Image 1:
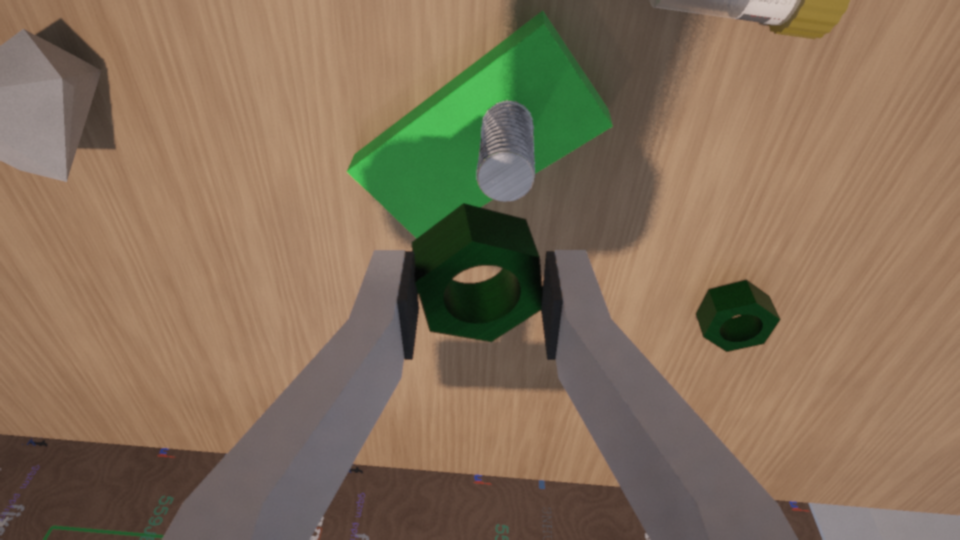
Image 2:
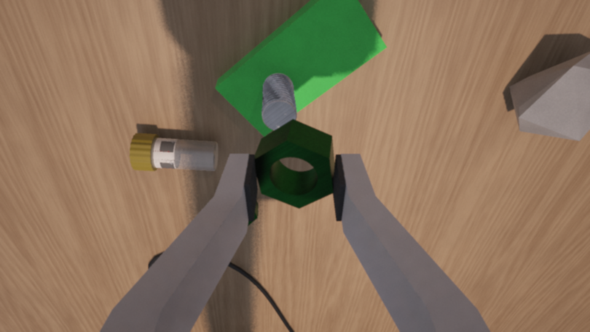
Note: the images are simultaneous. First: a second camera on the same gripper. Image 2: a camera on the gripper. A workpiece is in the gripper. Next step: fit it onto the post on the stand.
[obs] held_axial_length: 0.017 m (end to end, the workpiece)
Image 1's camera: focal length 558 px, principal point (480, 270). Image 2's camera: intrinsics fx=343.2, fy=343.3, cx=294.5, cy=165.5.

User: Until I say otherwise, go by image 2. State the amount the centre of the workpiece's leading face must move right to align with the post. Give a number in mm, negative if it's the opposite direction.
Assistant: -8
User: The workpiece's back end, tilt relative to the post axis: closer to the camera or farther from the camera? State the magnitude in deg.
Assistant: 0°
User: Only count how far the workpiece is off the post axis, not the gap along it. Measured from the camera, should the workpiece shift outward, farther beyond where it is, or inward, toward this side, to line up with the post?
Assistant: Outward
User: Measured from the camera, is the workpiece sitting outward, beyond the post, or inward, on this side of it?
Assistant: Inward
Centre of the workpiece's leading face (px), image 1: (473, 255)
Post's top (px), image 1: (505, 178)
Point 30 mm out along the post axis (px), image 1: (502, 234)
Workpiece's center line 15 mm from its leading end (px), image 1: (481, 290)
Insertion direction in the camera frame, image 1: [0.06, -0.66, 0.75]
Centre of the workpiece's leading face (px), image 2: (298, 153)
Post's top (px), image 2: (279, 116)
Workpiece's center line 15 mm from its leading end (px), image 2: (294, 174)
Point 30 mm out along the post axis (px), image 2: (280, 146)
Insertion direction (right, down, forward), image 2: [-0.06, -0.60, 0.80]
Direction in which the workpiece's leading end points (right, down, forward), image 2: [0.14, -0.61, 0.78]
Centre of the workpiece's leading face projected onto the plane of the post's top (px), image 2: (294, 113)
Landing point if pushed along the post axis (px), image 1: (481, 181)
